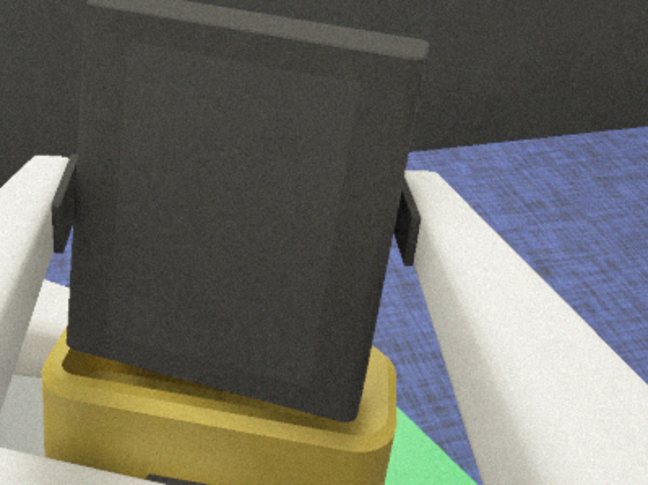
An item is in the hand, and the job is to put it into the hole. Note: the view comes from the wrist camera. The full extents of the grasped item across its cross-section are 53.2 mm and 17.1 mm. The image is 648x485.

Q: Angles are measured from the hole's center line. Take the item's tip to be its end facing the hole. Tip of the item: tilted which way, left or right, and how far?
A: 2.3° to the left
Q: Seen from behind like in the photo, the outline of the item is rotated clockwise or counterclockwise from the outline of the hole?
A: clockwise
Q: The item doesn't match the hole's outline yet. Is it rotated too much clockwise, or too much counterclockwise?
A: It's rotated too much clockwise.
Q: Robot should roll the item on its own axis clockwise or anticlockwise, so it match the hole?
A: anticlockwise
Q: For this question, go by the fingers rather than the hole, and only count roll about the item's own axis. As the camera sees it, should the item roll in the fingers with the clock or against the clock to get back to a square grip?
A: against the clock
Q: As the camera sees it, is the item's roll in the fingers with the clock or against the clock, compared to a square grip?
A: with the clock
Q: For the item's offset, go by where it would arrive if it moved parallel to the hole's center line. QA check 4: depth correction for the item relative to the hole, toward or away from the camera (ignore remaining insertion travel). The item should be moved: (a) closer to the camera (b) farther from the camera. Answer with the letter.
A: b
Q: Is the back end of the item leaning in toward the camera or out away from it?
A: away
